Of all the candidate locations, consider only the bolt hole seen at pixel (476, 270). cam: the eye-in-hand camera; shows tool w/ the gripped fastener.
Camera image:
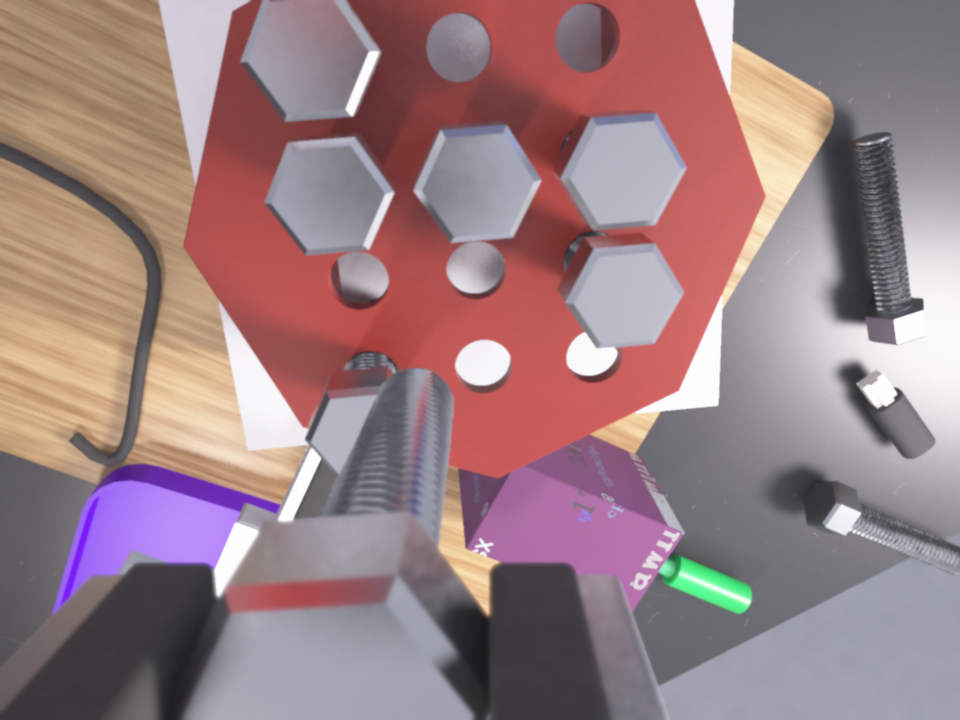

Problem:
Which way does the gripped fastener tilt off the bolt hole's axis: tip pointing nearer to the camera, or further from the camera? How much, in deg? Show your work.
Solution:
If it were straight, the gripped fastener would be seen about 24° from end-on
It's seen about 17° from end-on
Its rear end leans 24 - 17 = 7° nearer to the camera, so its tip points further from the camera
Answer: 7° further
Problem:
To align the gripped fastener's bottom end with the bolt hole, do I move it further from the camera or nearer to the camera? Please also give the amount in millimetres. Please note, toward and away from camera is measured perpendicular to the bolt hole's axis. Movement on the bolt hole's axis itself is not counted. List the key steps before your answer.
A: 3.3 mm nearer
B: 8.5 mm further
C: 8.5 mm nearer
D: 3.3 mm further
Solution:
Tip at (415, 403), bolt hole at (476, 270)
Gap along the axis ≈ 68.3 mm
Pushed straight in, it lands at (417, 306)
Its miss has a component of 29.0 px further from the camera
Scale that way ≈ 3.42 px/mm
Offset = 29.0 / 3.42 = 8.5 mm
Answer: C
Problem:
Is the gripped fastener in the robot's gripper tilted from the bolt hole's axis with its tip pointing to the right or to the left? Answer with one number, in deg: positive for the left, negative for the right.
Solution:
-3
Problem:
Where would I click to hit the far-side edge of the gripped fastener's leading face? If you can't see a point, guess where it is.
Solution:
(419, 436)
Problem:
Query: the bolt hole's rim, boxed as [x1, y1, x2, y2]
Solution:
[446, 241, 505, 299]
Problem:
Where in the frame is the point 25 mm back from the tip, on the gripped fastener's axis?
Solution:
(404, 443)
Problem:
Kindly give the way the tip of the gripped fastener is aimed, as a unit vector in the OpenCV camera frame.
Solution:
[0.00, -0.22, 0.97]
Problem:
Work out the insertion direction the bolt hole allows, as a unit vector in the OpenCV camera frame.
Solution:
[-0.07, -0.35, 0.93]
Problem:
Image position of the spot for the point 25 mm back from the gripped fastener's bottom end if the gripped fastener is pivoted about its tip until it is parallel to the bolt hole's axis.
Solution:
(415, 461)
